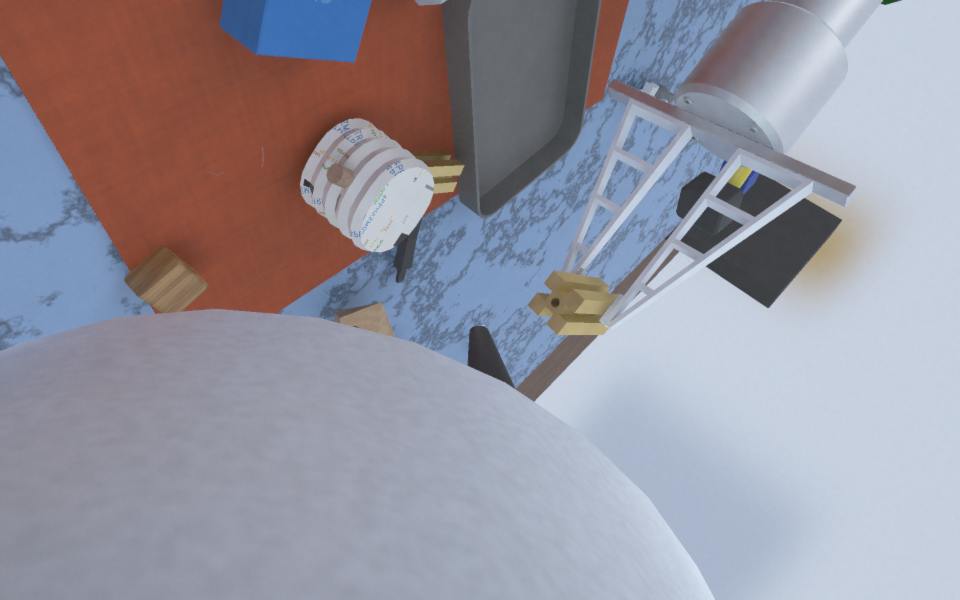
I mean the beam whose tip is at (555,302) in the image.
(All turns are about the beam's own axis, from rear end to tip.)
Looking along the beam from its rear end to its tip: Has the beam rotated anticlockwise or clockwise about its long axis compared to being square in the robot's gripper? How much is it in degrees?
anticlockwise, 8.2°

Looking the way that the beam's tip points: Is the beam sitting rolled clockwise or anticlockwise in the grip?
anticlockwise

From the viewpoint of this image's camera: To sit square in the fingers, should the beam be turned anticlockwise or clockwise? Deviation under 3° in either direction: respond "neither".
anticlockwise
